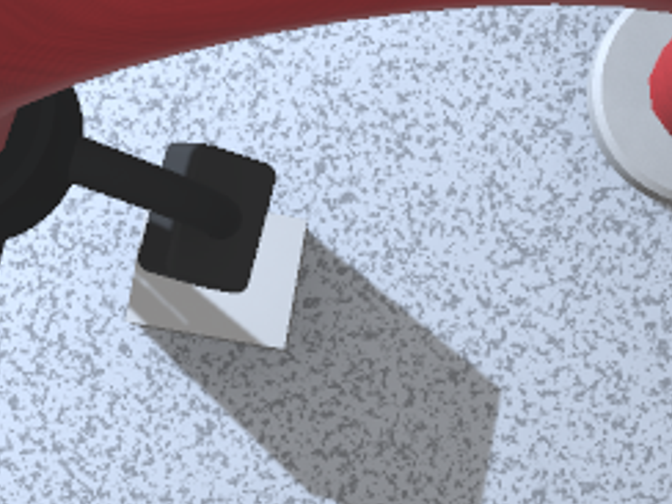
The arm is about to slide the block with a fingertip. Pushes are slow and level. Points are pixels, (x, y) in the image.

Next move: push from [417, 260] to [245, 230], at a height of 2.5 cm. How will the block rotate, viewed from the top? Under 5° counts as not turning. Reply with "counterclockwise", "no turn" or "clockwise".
counterclockwise
